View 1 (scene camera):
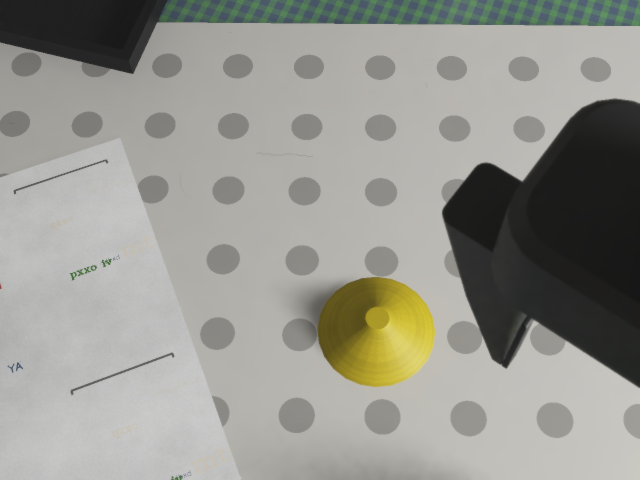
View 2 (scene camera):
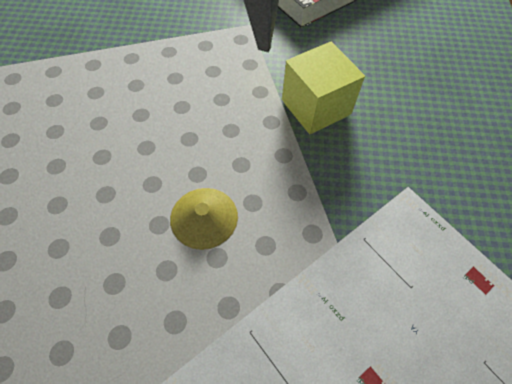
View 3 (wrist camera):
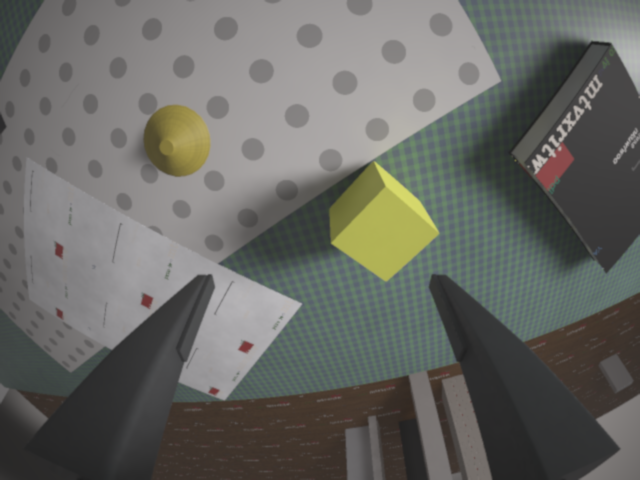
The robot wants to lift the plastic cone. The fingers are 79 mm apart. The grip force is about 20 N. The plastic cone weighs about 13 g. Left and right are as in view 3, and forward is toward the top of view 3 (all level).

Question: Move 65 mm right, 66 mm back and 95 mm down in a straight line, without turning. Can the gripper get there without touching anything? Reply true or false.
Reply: true
